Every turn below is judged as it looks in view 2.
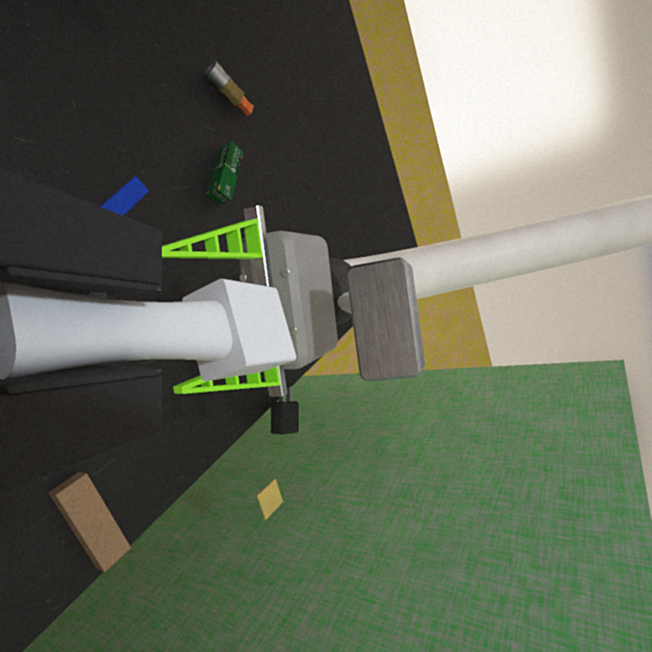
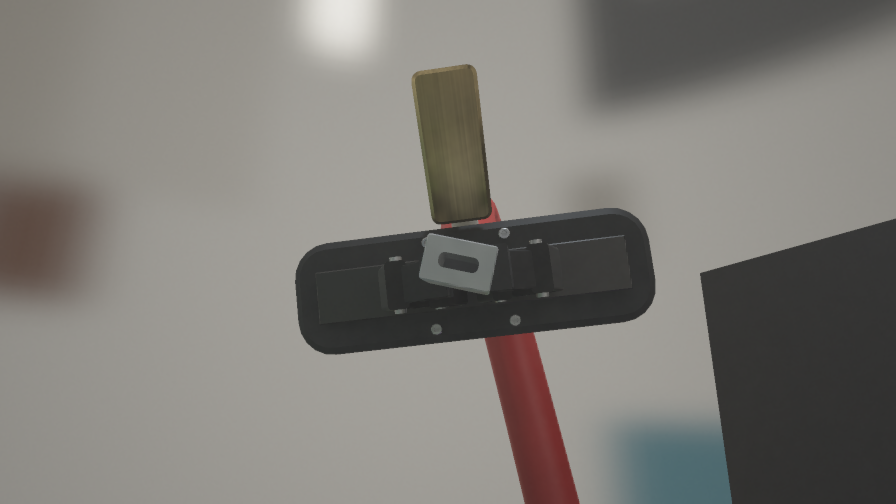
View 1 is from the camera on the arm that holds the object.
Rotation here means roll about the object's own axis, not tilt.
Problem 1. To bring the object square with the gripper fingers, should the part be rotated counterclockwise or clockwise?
Counterclockwise
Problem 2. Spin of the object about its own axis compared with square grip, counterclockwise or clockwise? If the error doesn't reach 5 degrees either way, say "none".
Clockwise
